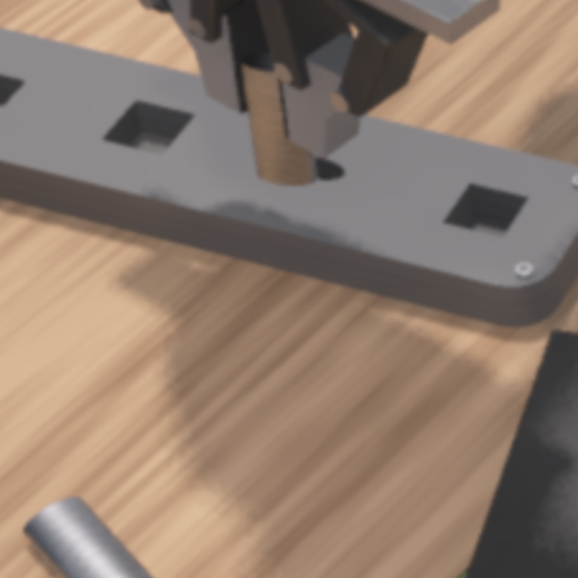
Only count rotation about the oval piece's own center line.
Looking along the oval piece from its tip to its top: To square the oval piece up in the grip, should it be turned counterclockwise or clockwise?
counterclockwise
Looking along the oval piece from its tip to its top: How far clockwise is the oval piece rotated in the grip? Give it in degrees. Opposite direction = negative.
27
